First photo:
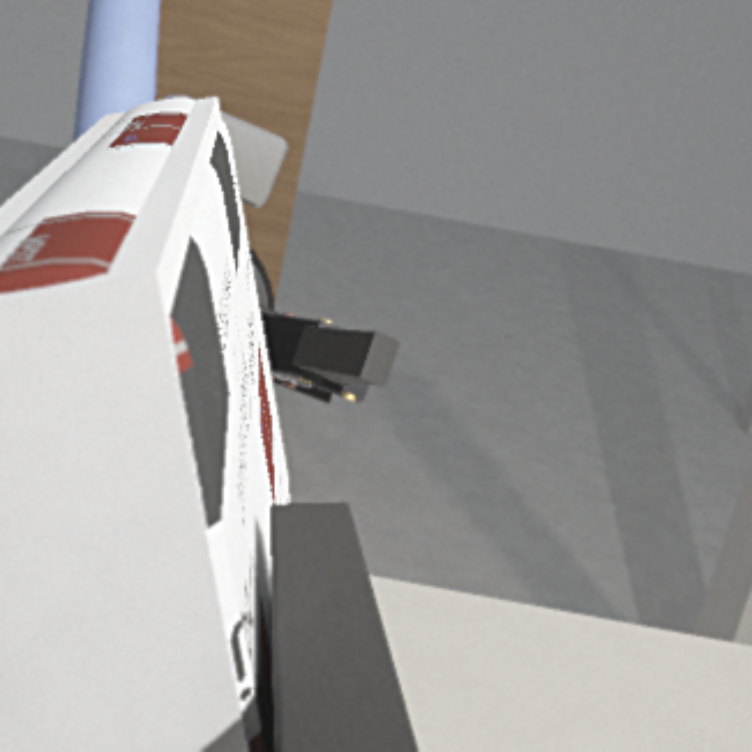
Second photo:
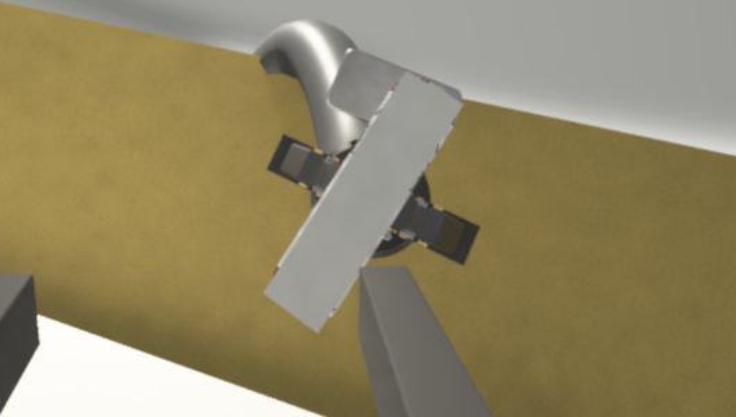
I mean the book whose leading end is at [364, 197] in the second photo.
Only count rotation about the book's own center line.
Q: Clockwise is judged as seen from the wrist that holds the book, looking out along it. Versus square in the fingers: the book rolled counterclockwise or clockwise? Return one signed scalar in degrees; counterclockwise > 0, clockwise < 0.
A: 8

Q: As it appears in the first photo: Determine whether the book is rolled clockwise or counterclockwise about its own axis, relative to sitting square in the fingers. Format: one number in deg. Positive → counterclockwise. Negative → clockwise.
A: 8
